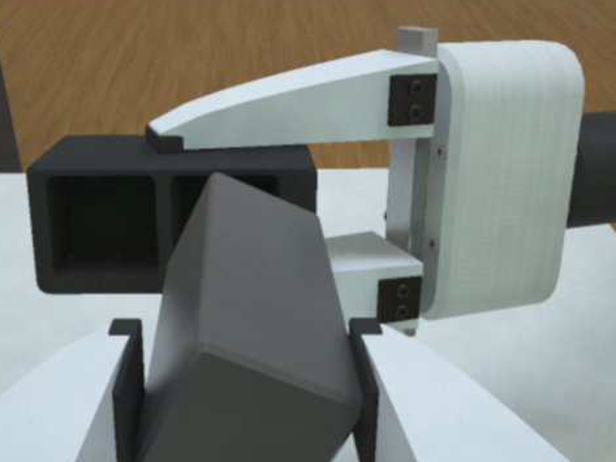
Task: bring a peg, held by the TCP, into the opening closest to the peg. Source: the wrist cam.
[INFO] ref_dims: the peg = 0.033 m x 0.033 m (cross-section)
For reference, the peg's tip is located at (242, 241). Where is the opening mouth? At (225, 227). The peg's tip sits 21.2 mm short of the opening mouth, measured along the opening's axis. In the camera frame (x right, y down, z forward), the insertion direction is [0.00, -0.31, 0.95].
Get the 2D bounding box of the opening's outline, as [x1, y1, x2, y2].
[169, 174, 280, 277]

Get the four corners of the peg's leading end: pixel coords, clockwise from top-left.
(215, 173), (316, 217), (268, 304), (171, 265)

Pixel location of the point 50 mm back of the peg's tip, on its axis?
(244, 344)

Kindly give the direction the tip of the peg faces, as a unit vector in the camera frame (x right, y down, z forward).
[0.00, -0.41, 0.91]

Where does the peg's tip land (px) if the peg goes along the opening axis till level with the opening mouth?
(242, 218)

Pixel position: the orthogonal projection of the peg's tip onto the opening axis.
(223, 251)

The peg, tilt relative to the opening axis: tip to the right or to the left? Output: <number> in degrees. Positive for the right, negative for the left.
-1

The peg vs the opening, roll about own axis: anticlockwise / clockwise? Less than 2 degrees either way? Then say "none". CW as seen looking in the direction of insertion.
Clockwise

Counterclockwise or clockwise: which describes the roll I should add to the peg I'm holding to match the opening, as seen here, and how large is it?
Counterclockwise, 25°.

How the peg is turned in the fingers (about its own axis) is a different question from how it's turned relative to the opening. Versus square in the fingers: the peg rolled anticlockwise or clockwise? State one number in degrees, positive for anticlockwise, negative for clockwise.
-25

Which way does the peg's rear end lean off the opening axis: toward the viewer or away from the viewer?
Away

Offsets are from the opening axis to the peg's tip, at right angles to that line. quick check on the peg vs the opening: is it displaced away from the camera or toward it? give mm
toward the camera, 3.1 mm

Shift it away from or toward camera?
Away
